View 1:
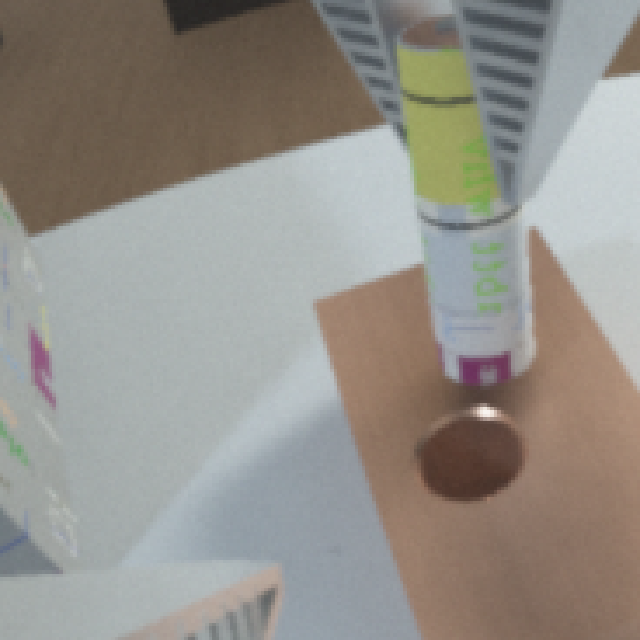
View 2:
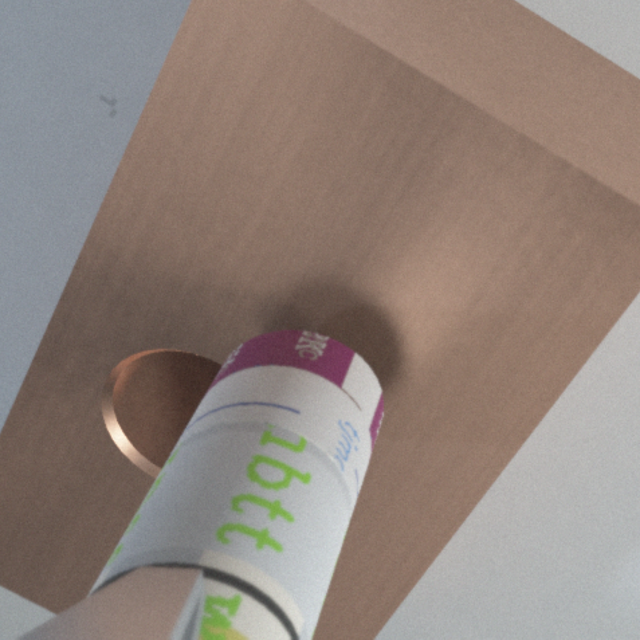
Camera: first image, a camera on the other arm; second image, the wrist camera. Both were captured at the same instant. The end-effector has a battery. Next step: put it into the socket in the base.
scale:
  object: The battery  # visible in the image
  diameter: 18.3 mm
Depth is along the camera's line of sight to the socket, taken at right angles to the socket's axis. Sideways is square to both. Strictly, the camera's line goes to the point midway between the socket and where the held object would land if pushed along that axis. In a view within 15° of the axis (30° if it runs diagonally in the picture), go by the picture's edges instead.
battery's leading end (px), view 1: (486, 354)
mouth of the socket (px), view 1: (469, 454)
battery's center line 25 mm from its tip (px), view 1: (474, 245)
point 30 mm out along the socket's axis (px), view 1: (439, 340)
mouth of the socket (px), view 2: (187, 423)
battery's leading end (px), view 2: (301, 398)
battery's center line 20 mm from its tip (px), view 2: (244, 526)
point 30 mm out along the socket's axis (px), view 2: (36, 625)
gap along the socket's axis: 0.53 cm
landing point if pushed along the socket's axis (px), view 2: (319, 370)
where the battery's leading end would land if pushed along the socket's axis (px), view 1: (490, 373)
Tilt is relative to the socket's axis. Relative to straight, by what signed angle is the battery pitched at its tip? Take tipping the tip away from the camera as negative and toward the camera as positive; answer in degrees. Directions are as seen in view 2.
-6°
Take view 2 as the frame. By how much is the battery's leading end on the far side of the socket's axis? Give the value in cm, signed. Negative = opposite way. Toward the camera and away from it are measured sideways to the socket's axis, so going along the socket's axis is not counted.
-1.78
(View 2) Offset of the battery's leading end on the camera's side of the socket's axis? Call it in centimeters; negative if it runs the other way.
1.78
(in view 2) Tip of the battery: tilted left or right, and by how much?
Left by 5°
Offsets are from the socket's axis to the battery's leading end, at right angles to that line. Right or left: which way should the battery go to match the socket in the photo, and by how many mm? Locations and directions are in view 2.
Left, 9.0 mm
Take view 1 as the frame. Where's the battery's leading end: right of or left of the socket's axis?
right
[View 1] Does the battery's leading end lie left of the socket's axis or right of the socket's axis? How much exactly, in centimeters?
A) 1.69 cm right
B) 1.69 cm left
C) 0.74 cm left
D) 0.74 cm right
D
